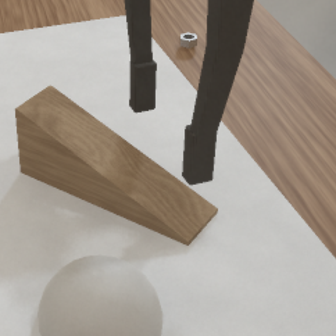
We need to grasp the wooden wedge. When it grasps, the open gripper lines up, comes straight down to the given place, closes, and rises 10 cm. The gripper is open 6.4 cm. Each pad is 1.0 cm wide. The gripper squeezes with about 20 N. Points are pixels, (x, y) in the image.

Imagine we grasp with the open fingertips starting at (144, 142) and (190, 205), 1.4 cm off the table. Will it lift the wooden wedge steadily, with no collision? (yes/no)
no
